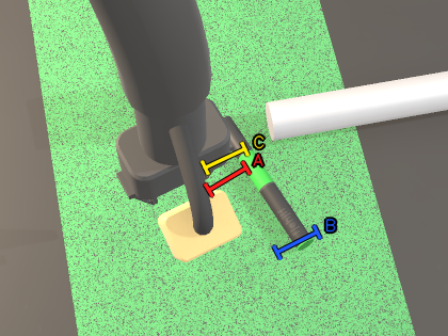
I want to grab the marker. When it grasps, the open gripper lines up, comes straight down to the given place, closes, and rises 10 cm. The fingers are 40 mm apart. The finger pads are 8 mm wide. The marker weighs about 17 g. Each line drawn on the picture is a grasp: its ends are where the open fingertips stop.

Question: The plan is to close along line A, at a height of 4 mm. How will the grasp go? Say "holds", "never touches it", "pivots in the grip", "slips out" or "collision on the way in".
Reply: collision on the way in
